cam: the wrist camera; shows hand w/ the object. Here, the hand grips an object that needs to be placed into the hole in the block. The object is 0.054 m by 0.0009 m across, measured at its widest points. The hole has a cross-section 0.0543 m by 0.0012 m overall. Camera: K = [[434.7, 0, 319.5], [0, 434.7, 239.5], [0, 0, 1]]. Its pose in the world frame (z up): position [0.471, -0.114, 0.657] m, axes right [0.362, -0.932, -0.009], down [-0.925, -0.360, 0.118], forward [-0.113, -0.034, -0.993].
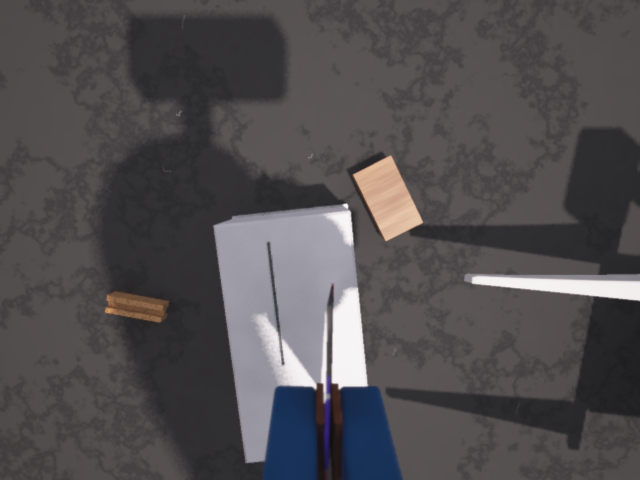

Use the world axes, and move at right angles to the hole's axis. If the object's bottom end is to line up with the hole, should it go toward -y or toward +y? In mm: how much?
+y, 28 mm
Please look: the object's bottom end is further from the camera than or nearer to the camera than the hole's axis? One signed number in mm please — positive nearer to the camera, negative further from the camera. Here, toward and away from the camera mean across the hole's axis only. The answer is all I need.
-11
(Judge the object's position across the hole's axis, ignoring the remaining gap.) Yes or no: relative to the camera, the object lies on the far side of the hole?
Yes
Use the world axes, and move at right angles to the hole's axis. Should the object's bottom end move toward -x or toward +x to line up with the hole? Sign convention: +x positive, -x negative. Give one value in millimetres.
5
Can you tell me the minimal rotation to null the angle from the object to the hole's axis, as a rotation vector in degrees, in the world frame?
[5, -8, 0]
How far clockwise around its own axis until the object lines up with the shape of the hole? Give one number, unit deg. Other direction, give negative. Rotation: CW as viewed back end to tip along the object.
-7
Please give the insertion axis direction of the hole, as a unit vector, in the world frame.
[0.00, 0.00, -1.00]
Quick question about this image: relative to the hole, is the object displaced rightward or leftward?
It's displaced rightward.
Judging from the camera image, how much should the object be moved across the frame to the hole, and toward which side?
26 mm toward the left
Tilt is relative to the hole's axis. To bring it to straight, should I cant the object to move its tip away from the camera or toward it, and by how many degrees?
Tip toward the camera, 9°
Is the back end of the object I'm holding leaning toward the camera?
Yes.
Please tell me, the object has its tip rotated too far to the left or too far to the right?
Too far to the right.
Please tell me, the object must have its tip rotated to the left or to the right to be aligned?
To the left.
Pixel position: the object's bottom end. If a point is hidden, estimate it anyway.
x=331, y=351
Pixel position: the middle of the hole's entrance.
x=275, y=305
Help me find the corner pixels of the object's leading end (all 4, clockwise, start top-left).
x=331, y=286, x=334, y=286, x=331, y=417, x=329, y=417
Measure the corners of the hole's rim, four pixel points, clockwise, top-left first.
x=266, y=245, x=269, y=244, x=284, y=363, x=281, y=363
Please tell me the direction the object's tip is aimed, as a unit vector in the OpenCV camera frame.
[0.04, 0.05, 1.00]
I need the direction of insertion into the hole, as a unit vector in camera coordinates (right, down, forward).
[0.01, -0.12, 0.99]
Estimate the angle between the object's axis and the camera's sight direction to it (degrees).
12°
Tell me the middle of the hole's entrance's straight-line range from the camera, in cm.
18.9 cm
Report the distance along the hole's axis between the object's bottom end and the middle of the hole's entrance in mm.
15 mm
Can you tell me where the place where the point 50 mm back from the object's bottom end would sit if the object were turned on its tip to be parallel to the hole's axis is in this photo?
x=335, y=417
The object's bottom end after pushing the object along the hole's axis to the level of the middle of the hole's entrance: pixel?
x=331, y=338
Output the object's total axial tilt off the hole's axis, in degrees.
10°
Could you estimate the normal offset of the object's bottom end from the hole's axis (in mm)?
28 mm
